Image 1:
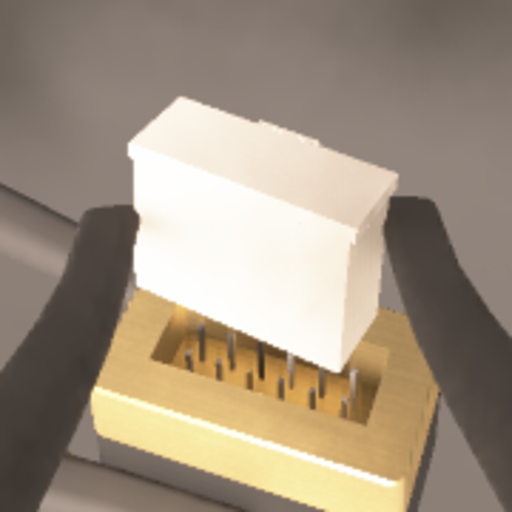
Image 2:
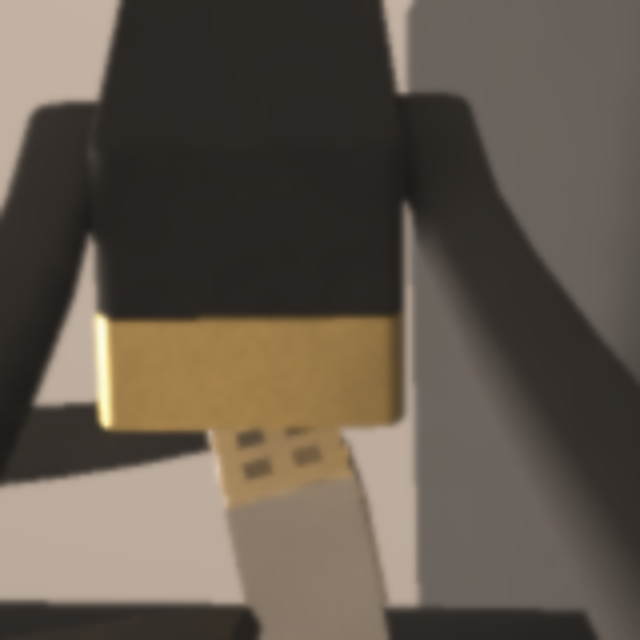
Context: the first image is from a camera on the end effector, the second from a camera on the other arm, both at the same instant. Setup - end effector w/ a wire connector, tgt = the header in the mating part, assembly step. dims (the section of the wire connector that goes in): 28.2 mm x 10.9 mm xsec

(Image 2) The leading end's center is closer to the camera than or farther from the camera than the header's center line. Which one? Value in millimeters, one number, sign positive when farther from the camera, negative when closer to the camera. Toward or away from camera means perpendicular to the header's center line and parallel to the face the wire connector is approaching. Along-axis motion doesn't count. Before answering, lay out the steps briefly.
Image 2: leading end at (262, 388), header at (255, 285)
Image 1: leading end at (255, 301), header at (270, 354)
Let g be the gap along the axis, d the offset away from image 2's camera, and s the offset to the right in image 2
s ≈ 0.4 mm
In image 2 it looks 8.7 mm out along the axis: 0.85 g - 0.52 d = 8.7
In image 1 it looks -1.7 mm across the axis (right is positive): 0.93 d + 0.37 s = -1.7
Solving: g = 9.0 mm, d = -2.0 mm
So: -2.0

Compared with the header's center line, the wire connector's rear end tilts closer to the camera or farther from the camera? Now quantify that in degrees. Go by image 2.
0 degrees

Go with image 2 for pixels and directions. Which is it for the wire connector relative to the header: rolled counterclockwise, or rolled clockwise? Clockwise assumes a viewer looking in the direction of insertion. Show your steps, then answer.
Across its leading end, its midline runs from (203, 404) to (322, 373)
Matched to the header, that would run from (202, 398) to (323, 378)
So it's rolled about 9° clockwise
So: Clockwise

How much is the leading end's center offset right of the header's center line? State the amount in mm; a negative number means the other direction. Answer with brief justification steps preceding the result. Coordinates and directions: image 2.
Leading end at (262, 388), header at (255, 285)
Gap along the axis ≈ 8.9 mm
Pushed straight in, it lands at (260, 298)
Its miss has a component of 4.9 px right
Scale that way ≈ 11.36 px/mm
Offset = 4.9 / 11.36 = 0.4 mm
So: 0.4

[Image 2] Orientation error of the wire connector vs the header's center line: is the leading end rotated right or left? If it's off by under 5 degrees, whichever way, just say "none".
Left

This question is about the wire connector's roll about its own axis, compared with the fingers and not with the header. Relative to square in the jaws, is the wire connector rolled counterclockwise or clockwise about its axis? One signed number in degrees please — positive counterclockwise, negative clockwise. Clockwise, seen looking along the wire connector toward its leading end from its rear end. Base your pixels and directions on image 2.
-30
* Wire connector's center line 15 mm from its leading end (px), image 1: (259, 203)
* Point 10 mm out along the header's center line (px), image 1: (269, 303)
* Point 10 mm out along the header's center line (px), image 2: (257, 385)
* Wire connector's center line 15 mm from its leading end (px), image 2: (293, 533)
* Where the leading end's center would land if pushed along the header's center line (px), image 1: (256, 346)

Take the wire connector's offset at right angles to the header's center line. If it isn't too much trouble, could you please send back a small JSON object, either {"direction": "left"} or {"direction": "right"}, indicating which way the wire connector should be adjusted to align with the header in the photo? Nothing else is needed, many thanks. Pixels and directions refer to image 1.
{"direction": "right"}

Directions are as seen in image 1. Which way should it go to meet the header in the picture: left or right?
Right
